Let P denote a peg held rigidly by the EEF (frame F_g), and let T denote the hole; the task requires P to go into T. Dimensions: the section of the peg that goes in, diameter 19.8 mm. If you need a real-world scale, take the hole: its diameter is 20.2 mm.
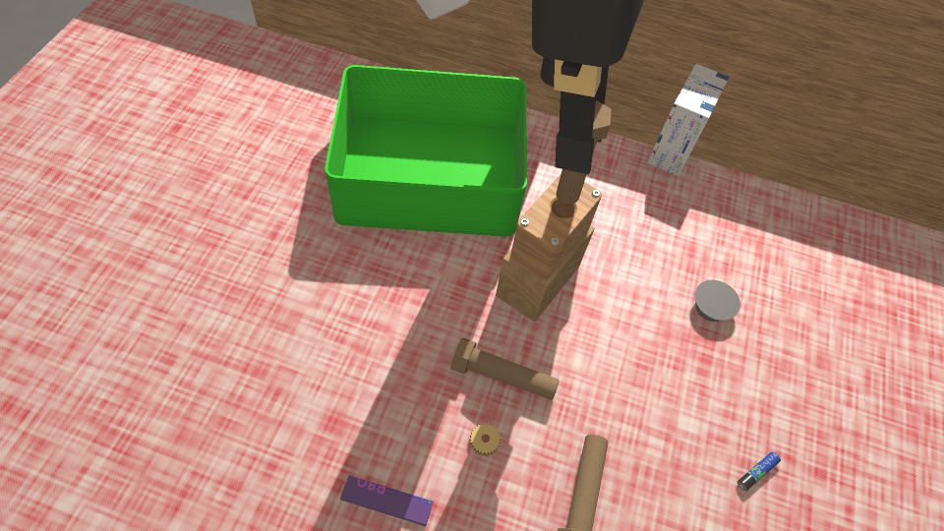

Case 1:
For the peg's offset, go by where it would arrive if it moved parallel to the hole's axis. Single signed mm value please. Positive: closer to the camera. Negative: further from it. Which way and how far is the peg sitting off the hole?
-5.8

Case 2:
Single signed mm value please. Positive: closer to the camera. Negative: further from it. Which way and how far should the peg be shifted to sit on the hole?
5.8

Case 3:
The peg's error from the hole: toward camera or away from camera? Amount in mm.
Away from camera, 5.8 mm.
